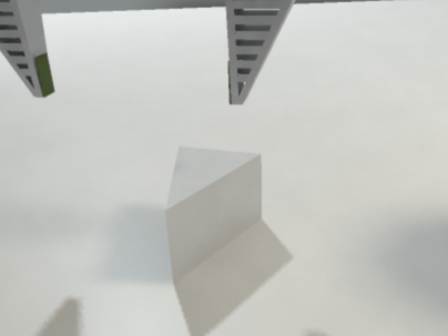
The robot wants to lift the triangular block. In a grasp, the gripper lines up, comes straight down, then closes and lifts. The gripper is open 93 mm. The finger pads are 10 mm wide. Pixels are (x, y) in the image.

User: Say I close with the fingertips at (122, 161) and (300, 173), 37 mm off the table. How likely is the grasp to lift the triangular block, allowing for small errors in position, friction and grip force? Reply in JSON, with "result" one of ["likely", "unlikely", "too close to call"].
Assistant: {"result": "too close to call"}
